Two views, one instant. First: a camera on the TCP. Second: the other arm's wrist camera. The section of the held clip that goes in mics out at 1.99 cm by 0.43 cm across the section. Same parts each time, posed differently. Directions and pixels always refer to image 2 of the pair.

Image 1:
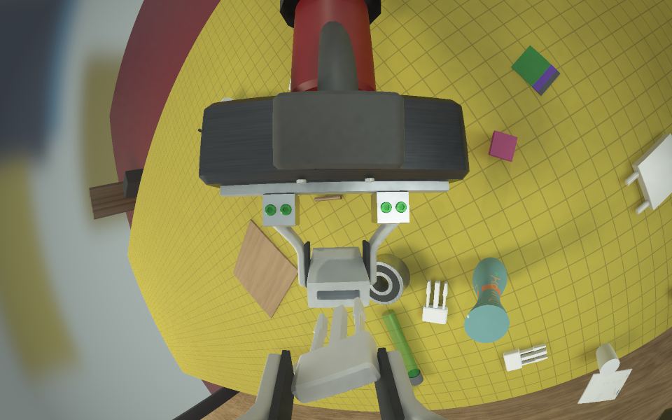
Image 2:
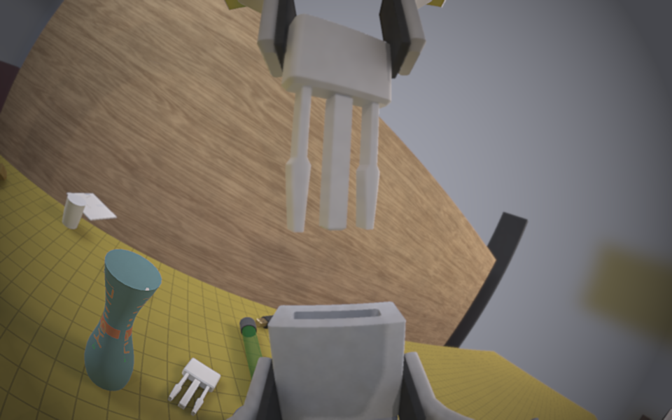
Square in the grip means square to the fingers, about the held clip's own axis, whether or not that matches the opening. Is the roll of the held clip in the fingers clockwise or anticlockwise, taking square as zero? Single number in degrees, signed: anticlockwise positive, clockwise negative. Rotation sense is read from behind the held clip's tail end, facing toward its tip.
28
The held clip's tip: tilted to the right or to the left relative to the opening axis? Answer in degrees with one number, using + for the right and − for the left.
-5
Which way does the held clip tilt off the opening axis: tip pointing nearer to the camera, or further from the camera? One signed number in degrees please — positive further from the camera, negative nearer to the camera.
7
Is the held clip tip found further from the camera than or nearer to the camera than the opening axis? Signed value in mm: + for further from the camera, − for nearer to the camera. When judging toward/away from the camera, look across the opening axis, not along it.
-5.6
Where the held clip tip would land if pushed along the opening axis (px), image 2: (335, 323)

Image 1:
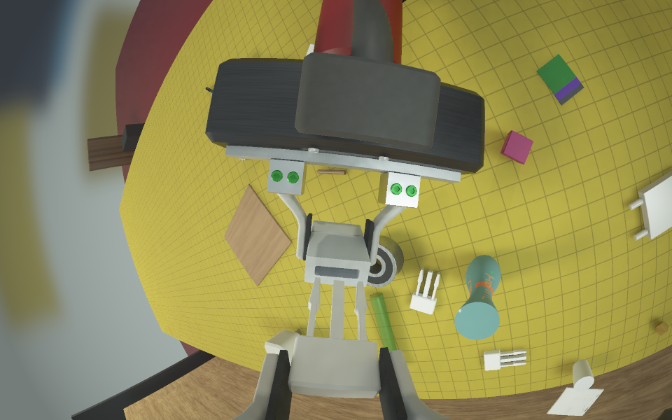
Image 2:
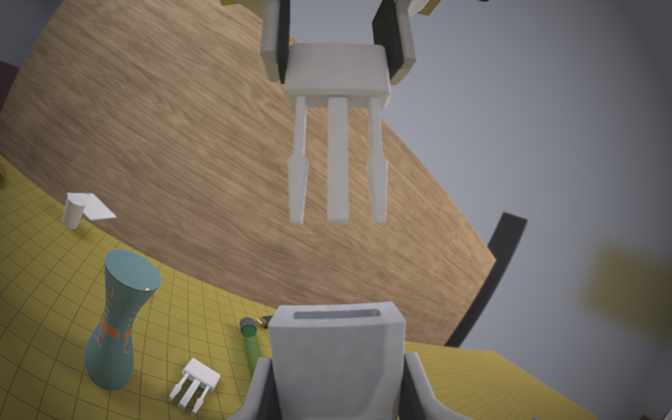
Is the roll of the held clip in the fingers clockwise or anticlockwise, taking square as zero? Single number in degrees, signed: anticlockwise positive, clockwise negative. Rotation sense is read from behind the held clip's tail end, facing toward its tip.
-6
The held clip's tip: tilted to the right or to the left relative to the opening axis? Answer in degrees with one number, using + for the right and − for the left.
-2
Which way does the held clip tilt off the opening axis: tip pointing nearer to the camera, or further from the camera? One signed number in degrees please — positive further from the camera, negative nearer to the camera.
-8
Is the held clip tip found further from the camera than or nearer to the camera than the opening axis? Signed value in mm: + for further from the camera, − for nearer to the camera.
-8.5
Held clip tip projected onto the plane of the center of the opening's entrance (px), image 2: (341, 329)

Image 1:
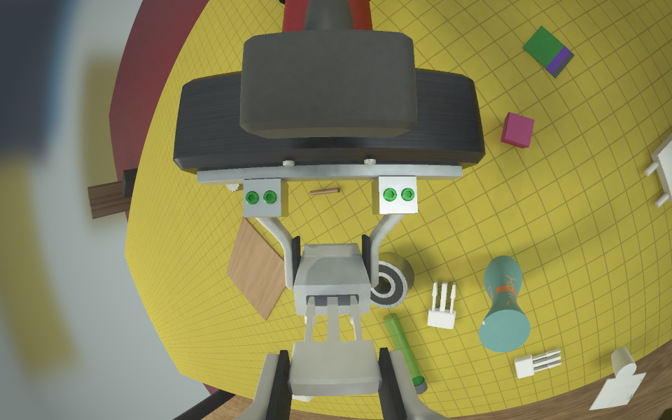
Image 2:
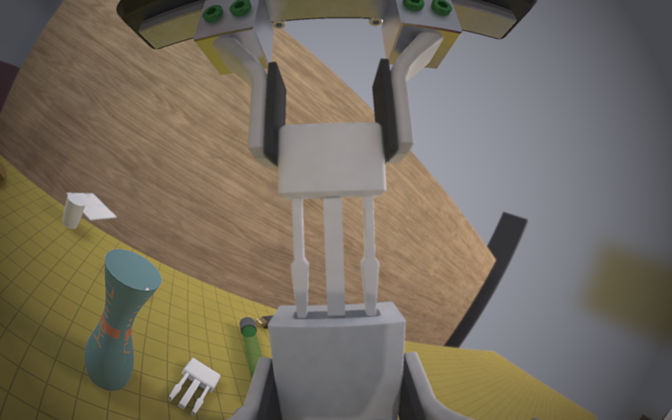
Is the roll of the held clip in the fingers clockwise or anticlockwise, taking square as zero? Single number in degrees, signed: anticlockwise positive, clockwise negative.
0
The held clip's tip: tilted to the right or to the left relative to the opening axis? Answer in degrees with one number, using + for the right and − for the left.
0
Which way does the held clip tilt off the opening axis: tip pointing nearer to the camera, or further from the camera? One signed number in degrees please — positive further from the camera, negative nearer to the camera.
0
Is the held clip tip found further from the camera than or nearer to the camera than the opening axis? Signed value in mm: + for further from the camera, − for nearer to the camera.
0.0
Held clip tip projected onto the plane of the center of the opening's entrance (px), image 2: (336, 314)

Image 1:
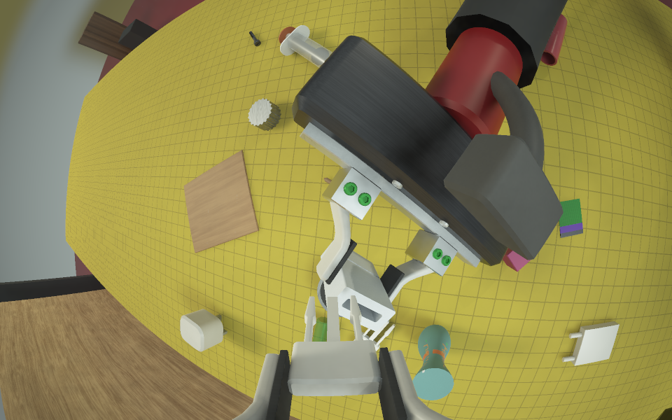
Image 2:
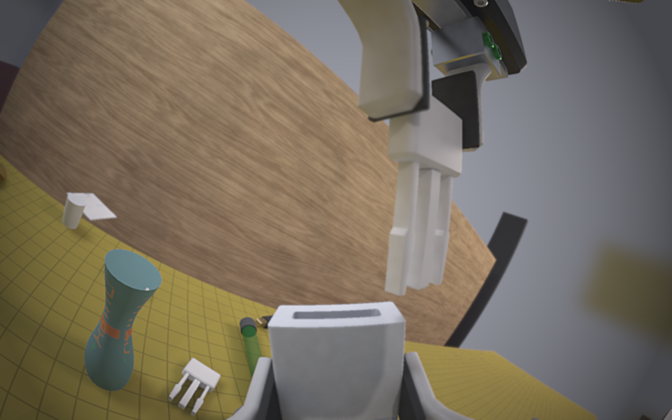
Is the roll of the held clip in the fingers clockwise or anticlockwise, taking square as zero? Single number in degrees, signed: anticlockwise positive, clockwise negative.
0
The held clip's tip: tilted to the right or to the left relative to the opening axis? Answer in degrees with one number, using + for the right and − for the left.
-8
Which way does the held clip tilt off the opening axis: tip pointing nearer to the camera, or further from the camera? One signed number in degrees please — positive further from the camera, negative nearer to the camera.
1
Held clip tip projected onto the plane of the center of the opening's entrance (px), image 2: (415, 310)

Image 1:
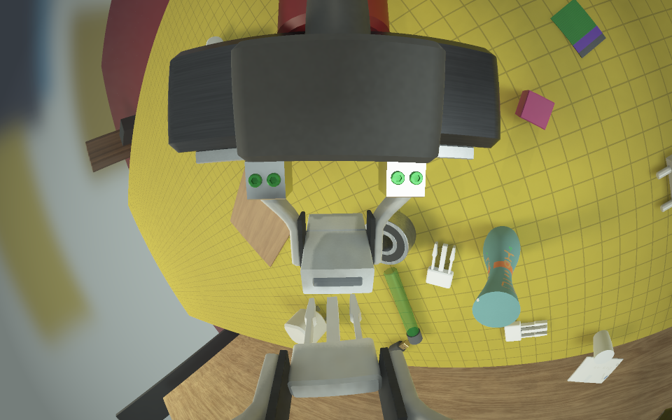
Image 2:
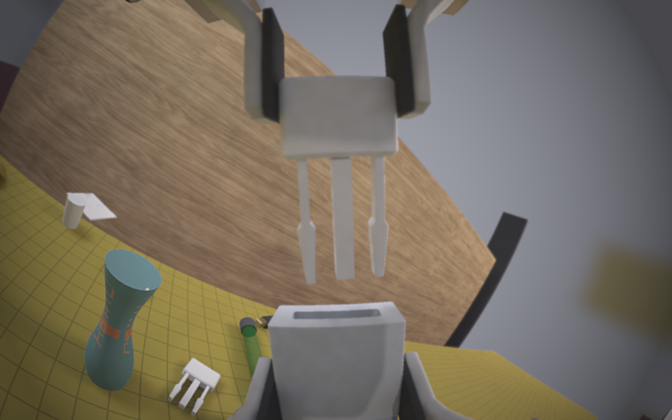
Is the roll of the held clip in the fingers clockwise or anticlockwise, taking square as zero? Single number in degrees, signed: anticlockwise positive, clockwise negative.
5
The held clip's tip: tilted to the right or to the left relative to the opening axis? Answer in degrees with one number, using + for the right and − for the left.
0
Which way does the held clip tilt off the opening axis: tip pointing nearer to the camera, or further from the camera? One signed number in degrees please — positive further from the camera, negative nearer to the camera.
15
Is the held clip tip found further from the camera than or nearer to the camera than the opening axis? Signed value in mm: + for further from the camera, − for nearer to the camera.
1.6
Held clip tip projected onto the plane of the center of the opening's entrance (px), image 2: (345, 311)
